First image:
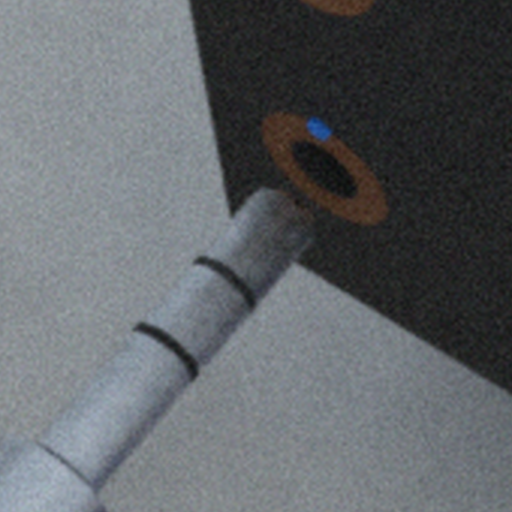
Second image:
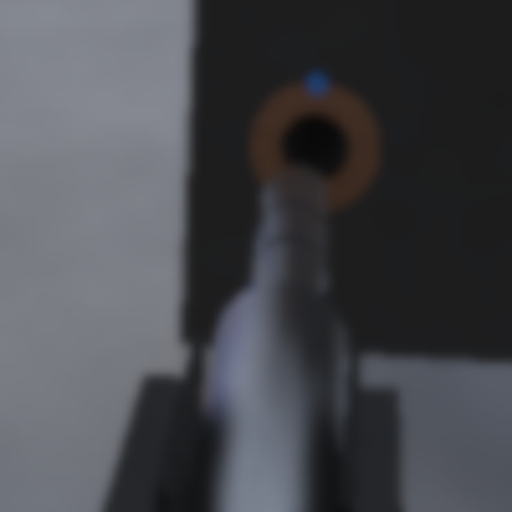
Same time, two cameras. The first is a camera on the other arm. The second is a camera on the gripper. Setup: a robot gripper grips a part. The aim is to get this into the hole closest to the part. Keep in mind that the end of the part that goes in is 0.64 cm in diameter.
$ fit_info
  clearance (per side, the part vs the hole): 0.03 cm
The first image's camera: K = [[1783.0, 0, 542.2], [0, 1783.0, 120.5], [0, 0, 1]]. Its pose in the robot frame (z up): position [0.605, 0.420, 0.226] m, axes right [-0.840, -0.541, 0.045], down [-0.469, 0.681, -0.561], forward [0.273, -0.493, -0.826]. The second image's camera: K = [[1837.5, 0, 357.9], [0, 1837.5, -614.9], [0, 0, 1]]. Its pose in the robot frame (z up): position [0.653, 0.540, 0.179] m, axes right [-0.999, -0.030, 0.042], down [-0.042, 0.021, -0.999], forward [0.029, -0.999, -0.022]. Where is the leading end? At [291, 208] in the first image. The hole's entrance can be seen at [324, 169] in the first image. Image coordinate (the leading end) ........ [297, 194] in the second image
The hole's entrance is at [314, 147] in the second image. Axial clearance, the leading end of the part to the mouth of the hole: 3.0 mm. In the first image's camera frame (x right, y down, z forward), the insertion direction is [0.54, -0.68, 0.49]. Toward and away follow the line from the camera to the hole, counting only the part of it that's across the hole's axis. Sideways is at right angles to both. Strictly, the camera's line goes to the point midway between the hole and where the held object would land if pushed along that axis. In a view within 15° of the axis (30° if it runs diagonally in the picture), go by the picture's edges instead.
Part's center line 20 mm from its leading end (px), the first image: [139, 383]
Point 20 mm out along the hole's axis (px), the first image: [170, 347]
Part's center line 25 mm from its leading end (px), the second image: [284, 317]
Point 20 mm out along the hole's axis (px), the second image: [302, 245]
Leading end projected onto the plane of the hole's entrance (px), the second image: [299, 180]
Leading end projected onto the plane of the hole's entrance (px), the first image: [313, 183]

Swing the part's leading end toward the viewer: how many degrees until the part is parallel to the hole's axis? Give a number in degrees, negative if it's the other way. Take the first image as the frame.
2.9

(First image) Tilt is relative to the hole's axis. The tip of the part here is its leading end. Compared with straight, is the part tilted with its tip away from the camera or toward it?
It's tilted with its tip away from the camera.

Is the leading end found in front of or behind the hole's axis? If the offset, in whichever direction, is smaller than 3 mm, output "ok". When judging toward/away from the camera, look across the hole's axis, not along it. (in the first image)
Behind

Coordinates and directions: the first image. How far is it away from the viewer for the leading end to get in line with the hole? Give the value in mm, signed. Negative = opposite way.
-4
